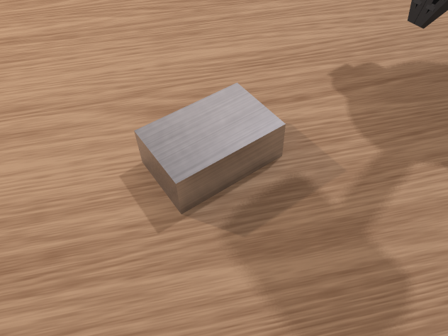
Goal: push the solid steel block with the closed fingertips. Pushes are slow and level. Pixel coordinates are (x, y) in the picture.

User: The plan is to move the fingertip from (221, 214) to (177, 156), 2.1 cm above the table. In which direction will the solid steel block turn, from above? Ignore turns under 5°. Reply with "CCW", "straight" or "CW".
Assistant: CW
